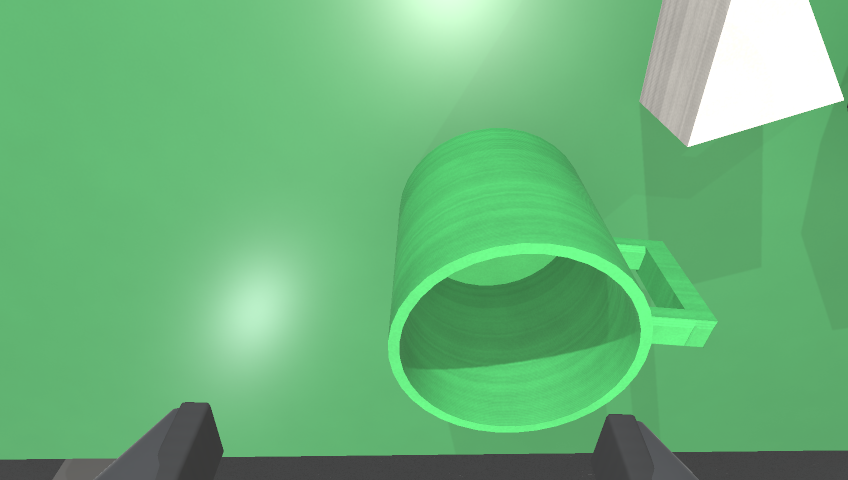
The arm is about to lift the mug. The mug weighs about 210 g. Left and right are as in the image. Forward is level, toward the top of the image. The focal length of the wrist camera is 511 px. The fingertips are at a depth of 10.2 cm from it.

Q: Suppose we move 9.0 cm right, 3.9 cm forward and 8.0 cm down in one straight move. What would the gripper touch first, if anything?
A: Nothing
